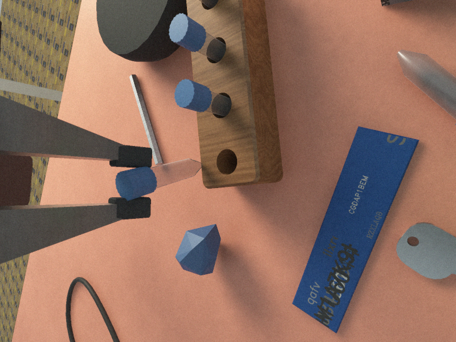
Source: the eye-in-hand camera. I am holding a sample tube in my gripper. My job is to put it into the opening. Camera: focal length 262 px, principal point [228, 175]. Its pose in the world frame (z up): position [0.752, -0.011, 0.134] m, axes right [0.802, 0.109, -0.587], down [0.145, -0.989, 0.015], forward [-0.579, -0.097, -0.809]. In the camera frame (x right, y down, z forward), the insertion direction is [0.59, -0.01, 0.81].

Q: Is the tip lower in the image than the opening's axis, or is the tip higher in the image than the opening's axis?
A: Lower

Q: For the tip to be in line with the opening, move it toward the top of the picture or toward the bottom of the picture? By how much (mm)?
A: Up, 1.8 mm

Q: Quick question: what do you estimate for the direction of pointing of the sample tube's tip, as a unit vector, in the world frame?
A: [-0.02, 0.20, -0.98]

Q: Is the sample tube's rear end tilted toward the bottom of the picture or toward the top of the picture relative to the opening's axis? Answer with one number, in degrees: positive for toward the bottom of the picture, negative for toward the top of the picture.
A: 12

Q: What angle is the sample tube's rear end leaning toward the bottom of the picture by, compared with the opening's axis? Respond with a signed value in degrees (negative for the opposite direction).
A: 12

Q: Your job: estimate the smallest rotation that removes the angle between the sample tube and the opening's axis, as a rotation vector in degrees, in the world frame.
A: [-12, -1, 0]

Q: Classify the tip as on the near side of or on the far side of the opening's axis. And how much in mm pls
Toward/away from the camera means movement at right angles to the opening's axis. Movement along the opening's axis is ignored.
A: Far side, 16.8 mm

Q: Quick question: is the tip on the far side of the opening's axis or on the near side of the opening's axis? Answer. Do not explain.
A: Far side

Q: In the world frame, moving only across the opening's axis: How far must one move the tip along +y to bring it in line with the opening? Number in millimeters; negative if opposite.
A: 3.4
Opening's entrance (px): [226, 161]
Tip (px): [201, 164]
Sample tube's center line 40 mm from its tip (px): [138, 182]
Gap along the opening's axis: 0.4 mm
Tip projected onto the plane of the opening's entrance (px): [201, 164]
